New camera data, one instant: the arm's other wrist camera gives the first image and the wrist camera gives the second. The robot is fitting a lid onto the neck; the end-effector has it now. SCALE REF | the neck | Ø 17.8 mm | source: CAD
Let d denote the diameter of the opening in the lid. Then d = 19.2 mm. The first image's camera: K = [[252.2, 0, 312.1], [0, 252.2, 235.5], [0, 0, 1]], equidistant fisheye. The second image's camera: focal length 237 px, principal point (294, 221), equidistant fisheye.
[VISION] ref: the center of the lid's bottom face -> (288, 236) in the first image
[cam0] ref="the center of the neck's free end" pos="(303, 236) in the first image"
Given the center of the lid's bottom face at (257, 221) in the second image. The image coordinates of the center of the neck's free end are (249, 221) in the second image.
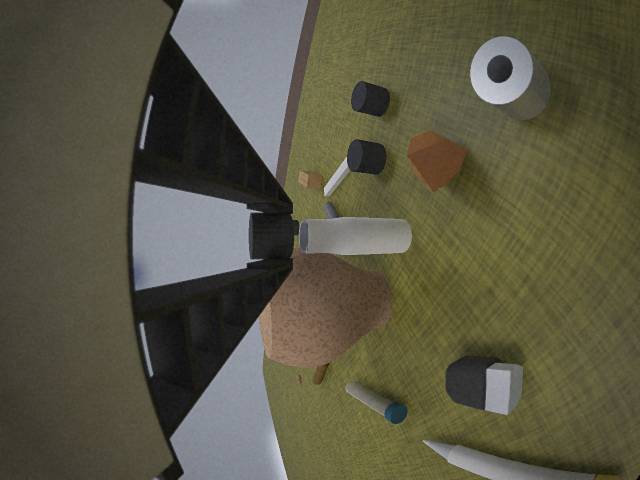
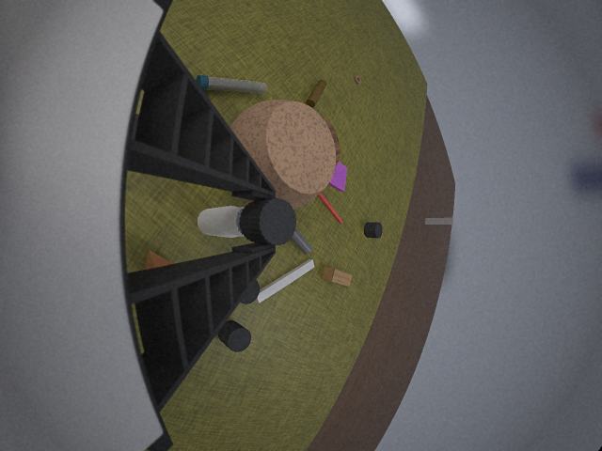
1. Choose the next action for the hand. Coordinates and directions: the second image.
It's lined up and straight, so push it straight on.
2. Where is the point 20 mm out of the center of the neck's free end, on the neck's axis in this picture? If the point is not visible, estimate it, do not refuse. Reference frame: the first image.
(264, 236)
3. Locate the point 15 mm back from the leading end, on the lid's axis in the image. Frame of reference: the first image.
(258, 236)
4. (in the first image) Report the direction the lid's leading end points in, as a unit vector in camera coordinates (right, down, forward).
[0.94, 0.00, 0.33]
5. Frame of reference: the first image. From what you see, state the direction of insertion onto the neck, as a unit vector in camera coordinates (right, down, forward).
[0.95, 0.00, 0.33]
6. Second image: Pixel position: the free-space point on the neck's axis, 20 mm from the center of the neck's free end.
(270, 221)
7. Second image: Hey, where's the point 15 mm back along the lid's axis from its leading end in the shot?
(273, 221)
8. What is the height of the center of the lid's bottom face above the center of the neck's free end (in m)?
0.0078 m
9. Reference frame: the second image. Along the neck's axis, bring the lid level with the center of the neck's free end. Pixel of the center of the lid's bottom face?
(250, 221)
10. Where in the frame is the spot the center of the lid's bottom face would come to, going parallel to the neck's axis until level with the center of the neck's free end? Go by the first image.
(303, 235)
